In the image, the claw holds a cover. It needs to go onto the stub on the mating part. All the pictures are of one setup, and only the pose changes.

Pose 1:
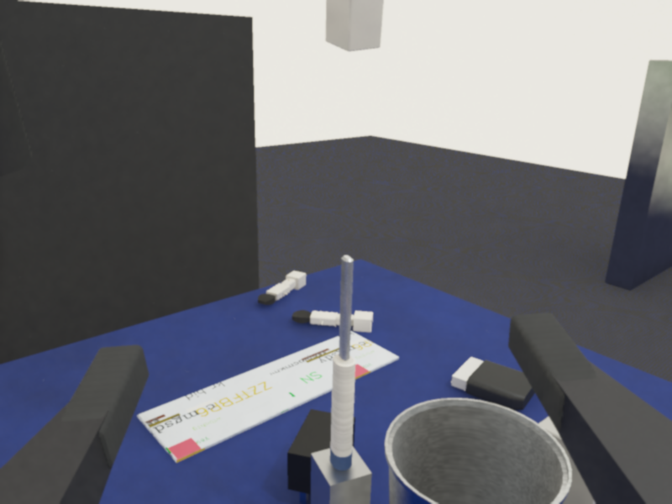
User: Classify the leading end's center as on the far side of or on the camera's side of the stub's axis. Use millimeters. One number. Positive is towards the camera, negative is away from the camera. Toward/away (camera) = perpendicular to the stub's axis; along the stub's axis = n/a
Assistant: -1.1

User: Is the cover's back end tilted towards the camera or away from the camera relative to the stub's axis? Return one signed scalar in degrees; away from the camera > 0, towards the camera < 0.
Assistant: -14.2

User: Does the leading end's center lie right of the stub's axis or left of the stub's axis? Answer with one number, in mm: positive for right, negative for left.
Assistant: -0.6
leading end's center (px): [352, 44]
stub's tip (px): [347, 257]
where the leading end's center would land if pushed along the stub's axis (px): [345, 255]
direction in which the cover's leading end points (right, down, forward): [-0.03, 0.83, 0.56]
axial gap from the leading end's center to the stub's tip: 70.6 mm

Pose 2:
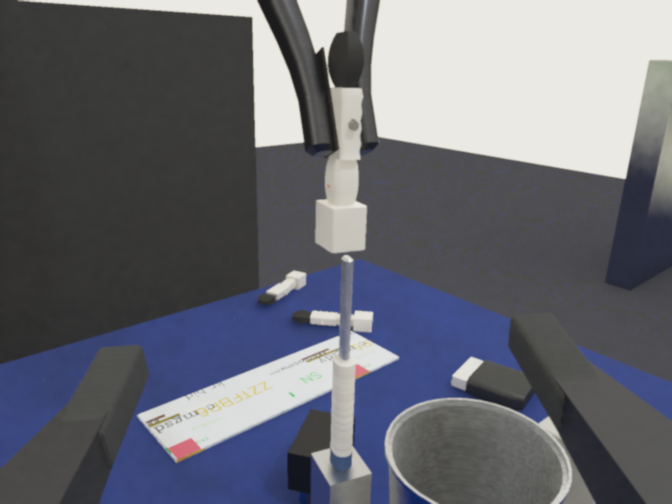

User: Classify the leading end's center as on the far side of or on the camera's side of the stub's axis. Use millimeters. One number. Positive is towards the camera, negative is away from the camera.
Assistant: 8.8

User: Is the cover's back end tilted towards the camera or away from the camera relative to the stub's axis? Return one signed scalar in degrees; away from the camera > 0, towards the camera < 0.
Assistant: 2.7

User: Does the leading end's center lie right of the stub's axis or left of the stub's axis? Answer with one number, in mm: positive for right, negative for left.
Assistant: -2.8
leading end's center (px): [339, 246]
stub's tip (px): [347, 257]
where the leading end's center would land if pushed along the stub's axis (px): [339, 265]
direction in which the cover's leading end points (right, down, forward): [-0.03, 0.96, 0.29]
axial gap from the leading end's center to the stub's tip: 7.0 mm

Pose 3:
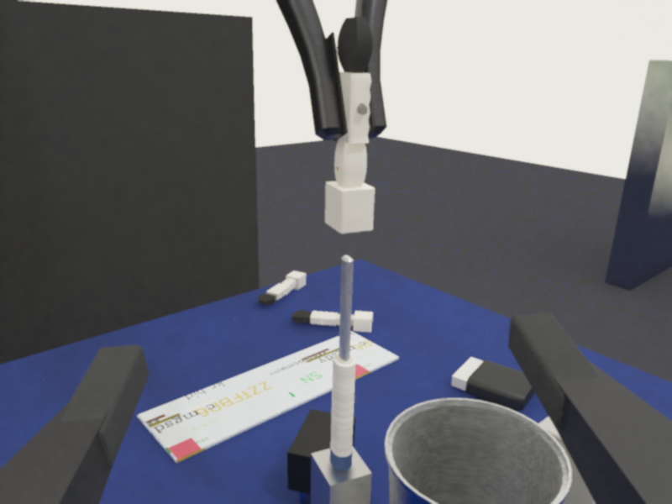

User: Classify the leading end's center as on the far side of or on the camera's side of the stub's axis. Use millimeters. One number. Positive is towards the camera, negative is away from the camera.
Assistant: 0.0

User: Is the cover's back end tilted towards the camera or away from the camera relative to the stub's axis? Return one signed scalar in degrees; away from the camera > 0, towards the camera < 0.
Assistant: 0.0

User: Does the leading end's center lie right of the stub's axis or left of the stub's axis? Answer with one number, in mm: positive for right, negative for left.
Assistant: 0.0
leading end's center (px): [348, 226]
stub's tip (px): [347, 257]
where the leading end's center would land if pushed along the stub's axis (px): [347, 257]
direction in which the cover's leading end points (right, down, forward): [-0.02, 0.94, 0.34]
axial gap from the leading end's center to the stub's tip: 11.3 mm

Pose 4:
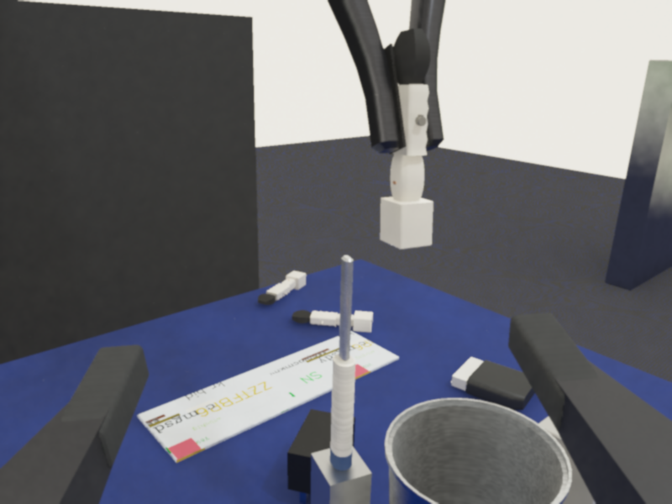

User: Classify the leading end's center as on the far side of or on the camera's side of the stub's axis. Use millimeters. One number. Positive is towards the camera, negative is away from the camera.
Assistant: 5.8

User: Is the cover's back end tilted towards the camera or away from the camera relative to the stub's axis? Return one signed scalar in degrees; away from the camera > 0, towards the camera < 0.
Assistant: 4.2

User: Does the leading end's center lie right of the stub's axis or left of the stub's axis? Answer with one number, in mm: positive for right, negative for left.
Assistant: 19.7
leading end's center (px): [405, 242]
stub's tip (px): [347, 257]
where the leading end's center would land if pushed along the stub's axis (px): [403, 265]
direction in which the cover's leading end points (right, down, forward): [0.01, 0.96, 0.26]
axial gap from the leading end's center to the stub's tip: 8.3 mm

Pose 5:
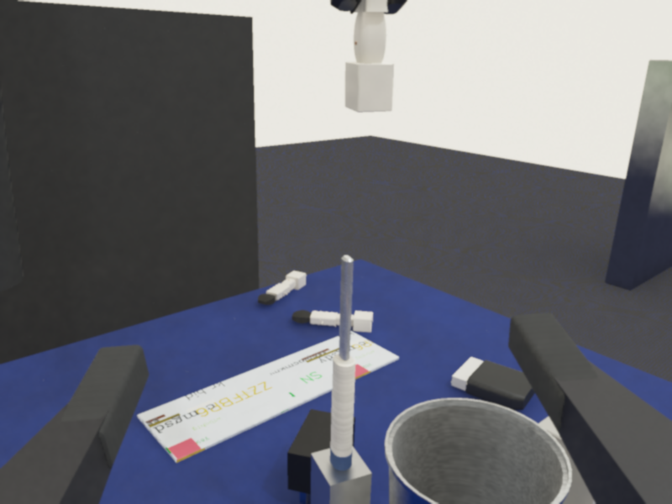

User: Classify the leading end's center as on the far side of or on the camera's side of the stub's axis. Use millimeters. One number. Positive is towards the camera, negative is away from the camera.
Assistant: -5.7

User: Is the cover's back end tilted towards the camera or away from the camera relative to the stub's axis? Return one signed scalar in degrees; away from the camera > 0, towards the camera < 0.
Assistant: -2.1

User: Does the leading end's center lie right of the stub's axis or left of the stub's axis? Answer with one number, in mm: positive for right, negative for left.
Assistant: 5.2
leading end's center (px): [367, 109]
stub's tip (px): [347, 257]
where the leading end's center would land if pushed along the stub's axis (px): [362, 252]
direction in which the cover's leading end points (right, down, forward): [-0.01, 0.93, 0.37]
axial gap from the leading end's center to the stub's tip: 50.6 mm
